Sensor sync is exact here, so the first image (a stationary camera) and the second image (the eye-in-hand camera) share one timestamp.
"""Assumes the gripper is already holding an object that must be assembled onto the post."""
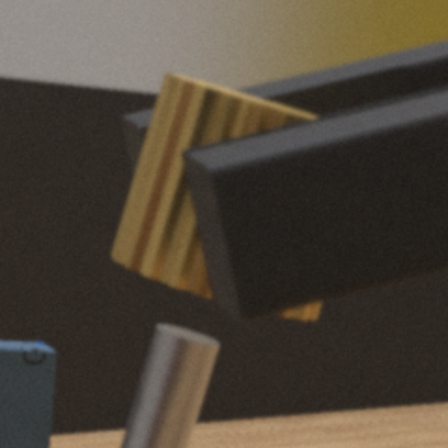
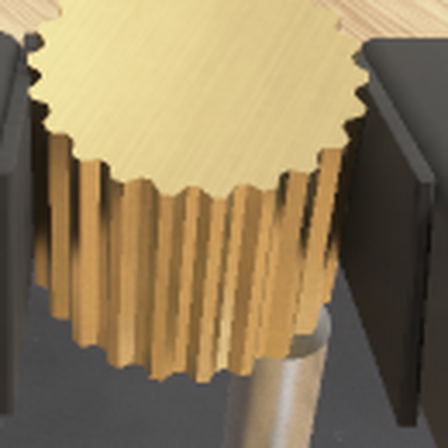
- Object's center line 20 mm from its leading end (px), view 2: (195, 82)
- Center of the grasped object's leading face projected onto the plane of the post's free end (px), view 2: (179, 310)

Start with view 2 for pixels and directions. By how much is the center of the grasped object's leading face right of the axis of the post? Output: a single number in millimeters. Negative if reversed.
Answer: -8.8

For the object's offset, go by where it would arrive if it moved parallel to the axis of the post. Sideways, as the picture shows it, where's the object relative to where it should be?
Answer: Too far left
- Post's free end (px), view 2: (284, 321)
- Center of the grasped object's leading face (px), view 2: (183, 255)
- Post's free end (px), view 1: (188, 334)
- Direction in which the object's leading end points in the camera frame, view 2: [0.02, 0.72, 0.70]
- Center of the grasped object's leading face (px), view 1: (214, 286)
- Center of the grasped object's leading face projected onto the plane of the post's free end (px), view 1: (195, 348)
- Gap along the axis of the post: 7.4 mm
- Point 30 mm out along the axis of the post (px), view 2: (322, 67)
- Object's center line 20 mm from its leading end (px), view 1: (265, 116)
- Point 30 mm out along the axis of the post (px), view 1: (261, 90)

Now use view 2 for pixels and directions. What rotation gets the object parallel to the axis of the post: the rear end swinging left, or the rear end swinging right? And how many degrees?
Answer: 0.0°

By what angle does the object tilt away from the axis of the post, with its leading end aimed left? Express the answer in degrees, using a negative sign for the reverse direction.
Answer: 0.0

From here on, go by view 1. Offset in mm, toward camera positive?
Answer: 8.7 mm

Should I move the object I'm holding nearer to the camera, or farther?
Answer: I should move it farther.
